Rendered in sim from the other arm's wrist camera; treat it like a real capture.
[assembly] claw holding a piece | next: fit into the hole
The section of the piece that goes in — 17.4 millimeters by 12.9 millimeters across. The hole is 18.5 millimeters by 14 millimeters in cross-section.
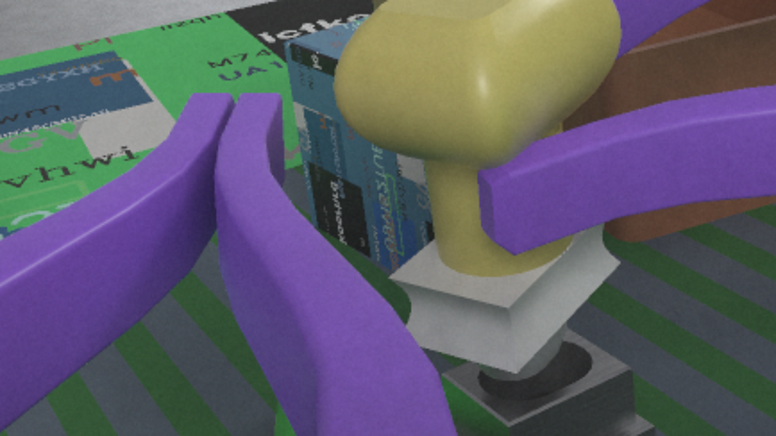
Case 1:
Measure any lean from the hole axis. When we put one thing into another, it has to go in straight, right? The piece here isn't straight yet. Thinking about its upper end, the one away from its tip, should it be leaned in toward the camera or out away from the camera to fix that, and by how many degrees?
Out away from the camera, 3 degrees.
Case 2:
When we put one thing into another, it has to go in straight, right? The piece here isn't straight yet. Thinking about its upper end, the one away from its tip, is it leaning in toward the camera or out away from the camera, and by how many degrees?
In toward the camera, 3 degrees.
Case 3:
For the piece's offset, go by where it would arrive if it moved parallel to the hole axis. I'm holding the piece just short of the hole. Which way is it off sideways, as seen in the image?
Left.
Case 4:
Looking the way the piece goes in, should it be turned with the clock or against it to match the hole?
With it
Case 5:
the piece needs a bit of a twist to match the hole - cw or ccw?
cw
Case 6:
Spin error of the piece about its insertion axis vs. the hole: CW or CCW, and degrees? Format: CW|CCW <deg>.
CCW 23
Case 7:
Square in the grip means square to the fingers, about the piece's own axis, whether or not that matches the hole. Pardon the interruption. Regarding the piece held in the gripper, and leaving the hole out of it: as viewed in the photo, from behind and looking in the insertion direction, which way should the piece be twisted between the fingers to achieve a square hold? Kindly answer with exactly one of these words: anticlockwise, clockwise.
clockwise
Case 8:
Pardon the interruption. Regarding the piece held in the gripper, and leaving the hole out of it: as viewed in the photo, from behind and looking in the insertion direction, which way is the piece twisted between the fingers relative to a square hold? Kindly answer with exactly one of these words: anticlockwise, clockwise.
anticlockwise
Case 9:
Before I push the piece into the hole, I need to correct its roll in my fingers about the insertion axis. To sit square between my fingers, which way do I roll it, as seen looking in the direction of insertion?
Clockwise
